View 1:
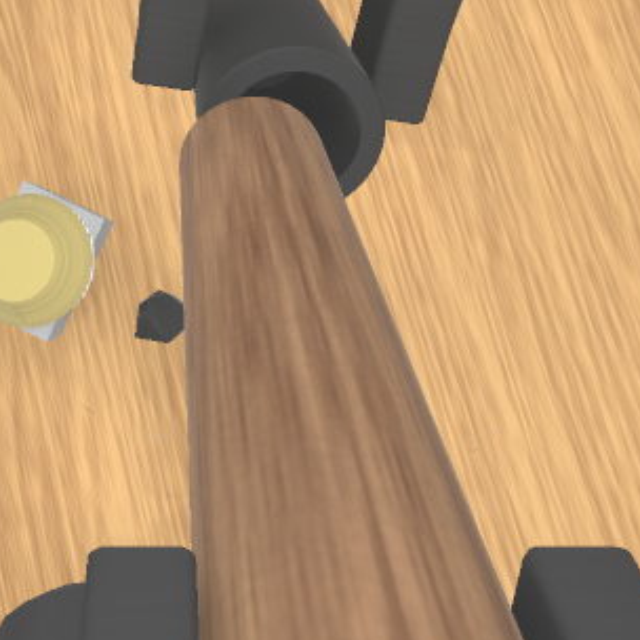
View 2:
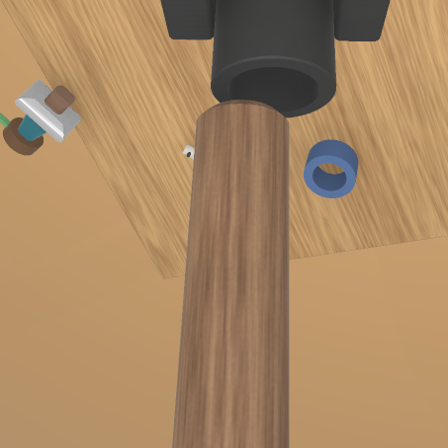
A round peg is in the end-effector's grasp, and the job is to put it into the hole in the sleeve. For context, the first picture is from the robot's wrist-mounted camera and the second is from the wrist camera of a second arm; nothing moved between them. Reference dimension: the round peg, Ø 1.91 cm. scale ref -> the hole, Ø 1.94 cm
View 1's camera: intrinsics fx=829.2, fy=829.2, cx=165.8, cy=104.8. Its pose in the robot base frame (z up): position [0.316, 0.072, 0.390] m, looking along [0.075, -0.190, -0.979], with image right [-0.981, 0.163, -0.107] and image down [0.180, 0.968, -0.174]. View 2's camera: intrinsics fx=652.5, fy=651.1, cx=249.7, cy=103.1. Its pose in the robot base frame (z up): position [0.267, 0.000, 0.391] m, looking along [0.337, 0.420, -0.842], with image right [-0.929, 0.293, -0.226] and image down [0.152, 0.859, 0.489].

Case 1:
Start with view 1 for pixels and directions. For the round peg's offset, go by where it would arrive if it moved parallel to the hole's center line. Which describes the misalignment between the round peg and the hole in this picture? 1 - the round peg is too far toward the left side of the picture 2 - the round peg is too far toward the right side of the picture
1
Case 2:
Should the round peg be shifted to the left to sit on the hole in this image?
No
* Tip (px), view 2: (243, 117)
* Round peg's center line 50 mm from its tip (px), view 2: (233, 375)
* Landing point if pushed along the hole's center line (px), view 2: (243, 94)
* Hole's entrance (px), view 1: (291, 136)
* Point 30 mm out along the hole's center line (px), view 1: (331, 253)
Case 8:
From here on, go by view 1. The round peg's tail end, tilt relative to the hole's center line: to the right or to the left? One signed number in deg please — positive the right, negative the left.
0.0
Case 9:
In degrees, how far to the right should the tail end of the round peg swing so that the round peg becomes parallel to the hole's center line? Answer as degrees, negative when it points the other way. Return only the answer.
0.0
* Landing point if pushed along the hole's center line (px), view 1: (246, 139)
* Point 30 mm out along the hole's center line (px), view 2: (271, 230)
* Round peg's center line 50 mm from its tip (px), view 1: (308, 437)
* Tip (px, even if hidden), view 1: (249, 156)
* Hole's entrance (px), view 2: (273, 91)
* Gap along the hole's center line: 5.4 mm
